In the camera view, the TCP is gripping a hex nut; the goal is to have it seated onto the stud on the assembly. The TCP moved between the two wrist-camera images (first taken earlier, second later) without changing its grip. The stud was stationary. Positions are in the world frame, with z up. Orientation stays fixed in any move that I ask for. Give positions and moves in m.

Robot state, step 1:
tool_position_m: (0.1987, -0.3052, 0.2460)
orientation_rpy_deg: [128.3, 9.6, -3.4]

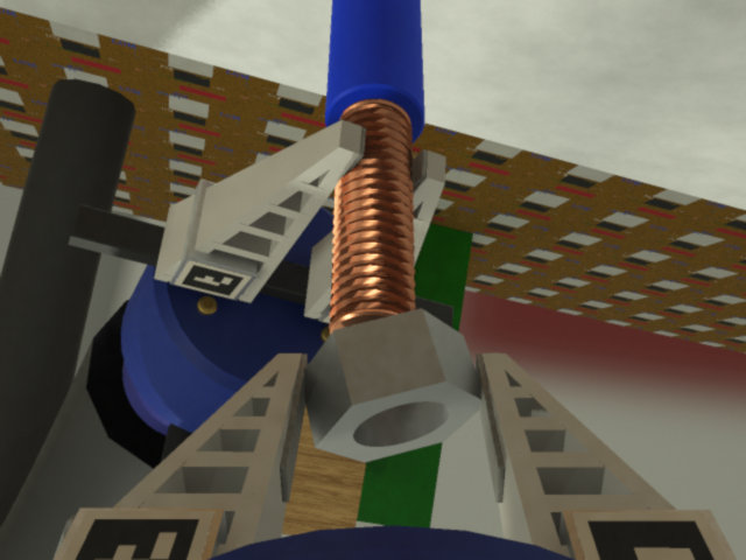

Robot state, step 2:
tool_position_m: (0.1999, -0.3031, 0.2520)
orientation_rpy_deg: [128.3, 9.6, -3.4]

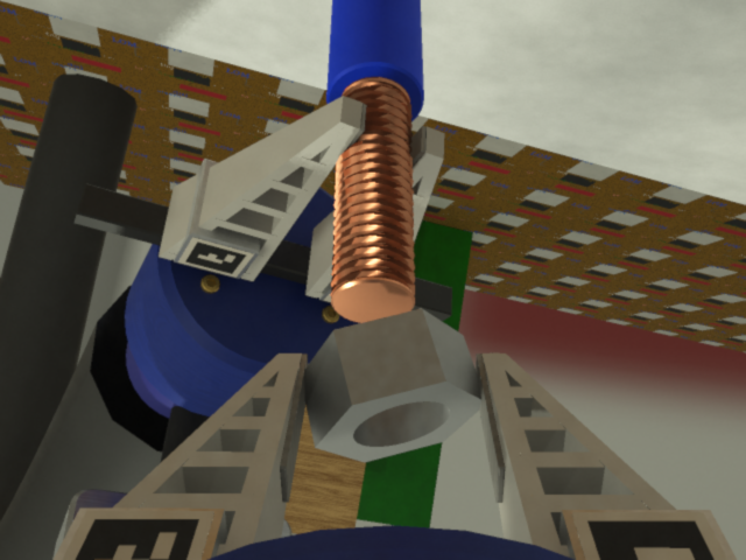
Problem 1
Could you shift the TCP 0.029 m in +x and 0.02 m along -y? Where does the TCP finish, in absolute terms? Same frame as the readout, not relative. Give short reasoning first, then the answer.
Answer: Now at (0.1999, -0.3031, 0.2520)
Move by (0.0290, -0.0200, 0.0000)
x: 0.1999 + 0.0290 = 0.2289
y: -0.3031 - 0.0200 = -0.3231
z: 0.2520 + 0.0000 = 0.2520
Answer: (0.2289, -0.3231, 0.2520)
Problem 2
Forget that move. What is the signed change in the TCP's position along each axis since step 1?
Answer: (0.0012, 0.0021, 0.0060)
